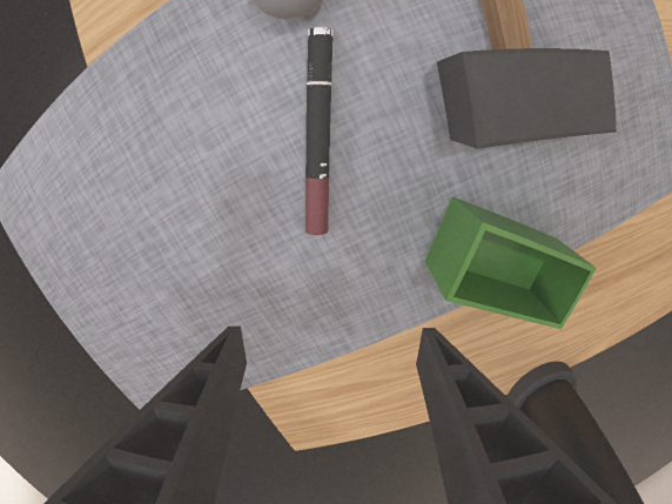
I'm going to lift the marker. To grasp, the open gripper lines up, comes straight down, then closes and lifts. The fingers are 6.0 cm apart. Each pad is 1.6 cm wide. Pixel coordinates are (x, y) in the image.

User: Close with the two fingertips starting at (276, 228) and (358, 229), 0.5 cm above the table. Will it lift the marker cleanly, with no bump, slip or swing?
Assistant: Yes.
